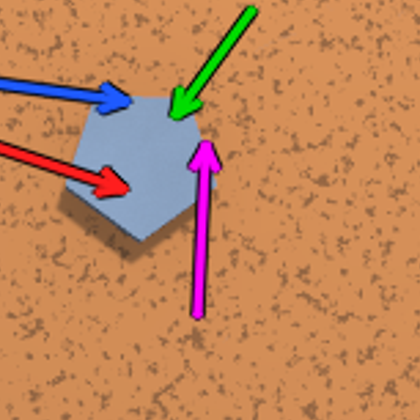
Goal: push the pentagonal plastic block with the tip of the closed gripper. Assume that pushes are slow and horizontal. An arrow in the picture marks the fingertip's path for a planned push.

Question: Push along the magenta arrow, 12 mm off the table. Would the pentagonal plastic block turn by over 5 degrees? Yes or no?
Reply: Yes
